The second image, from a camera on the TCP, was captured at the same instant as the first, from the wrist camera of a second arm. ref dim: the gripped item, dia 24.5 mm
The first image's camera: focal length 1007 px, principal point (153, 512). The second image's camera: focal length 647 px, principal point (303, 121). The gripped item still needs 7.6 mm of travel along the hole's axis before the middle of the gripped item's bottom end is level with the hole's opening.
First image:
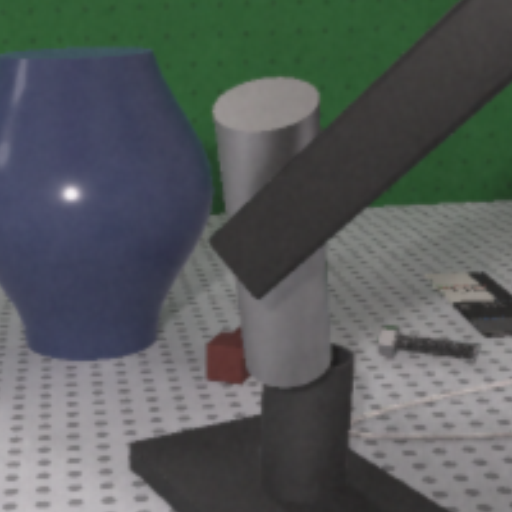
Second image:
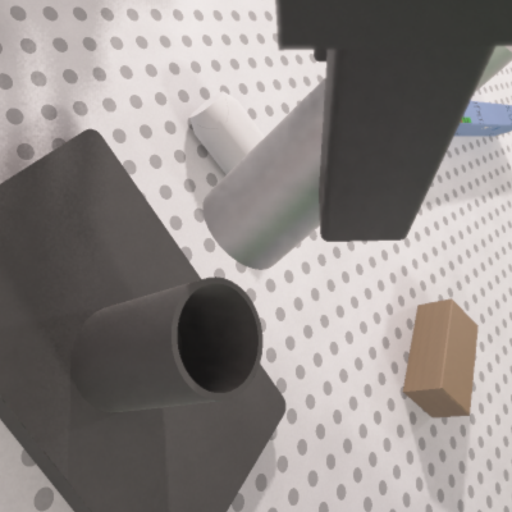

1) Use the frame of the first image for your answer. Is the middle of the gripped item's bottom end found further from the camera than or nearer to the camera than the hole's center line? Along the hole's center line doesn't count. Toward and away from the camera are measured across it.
Nearer
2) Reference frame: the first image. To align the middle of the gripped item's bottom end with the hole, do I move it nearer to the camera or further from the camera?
Further
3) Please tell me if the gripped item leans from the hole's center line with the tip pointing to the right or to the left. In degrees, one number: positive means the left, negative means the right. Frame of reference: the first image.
-5
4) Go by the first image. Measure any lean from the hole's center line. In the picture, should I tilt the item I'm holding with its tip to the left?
Yes
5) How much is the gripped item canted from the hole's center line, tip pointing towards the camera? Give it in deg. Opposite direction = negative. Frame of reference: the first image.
-21
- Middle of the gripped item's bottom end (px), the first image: (288, 358)
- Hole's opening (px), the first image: (308, 355)
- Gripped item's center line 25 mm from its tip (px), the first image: (281, 287)
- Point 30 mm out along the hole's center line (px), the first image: (313, 258)
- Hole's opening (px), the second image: (219, 336)
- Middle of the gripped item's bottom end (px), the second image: (242, 227)
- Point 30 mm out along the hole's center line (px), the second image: (311, 317)
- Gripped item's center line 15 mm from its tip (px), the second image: (280, 192)
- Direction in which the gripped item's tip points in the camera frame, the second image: [-0.66, 0.64, 0.39]
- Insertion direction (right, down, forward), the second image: [-0.72, 0.33, 0.60]
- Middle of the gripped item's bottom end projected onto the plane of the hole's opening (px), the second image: (222, 234)
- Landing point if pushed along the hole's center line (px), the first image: (287, 383)
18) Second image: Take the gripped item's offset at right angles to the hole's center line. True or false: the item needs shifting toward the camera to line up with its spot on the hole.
True
